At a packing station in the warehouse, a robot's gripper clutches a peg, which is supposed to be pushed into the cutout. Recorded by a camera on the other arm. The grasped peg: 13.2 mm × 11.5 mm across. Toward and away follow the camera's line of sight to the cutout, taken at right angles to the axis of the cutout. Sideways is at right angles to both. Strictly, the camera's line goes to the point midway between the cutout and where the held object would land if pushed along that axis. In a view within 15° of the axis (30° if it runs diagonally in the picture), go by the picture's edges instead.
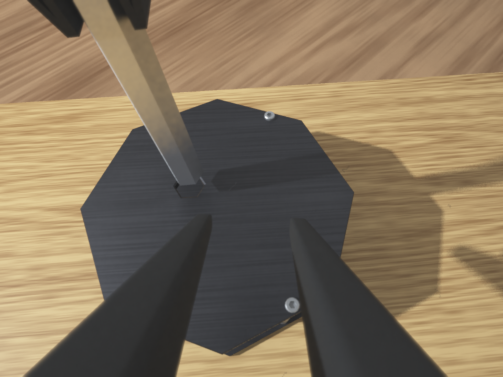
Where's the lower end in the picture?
(188, 173)
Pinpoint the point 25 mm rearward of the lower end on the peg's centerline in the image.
(171, 137)
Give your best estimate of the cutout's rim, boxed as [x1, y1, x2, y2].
[175, 173, 203, 196]
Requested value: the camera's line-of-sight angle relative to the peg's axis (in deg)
34.4
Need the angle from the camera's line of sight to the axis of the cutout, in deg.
30.9
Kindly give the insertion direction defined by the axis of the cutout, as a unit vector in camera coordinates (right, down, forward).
[0.00, 0.48, 0.88]
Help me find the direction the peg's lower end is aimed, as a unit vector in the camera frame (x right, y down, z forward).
[0.08, 0.47, 0.88]
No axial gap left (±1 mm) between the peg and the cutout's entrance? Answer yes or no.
No
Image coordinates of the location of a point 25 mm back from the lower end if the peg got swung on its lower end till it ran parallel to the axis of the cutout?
(176, 137)
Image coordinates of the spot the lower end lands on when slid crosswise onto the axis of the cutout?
(185, 172)
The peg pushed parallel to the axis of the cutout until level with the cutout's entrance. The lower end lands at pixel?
(192, 185)
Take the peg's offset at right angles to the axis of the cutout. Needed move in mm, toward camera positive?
-1.0 mm
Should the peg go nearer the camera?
No
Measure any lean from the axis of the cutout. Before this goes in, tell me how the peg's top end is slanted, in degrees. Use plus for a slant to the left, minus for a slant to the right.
+4.2°
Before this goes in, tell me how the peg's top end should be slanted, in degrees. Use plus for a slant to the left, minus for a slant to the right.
-4.2°
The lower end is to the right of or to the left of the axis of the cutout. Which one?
Right
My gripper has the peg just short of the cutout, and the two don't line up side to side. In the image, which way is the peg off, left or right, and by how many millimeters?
Right, 1.3 mm
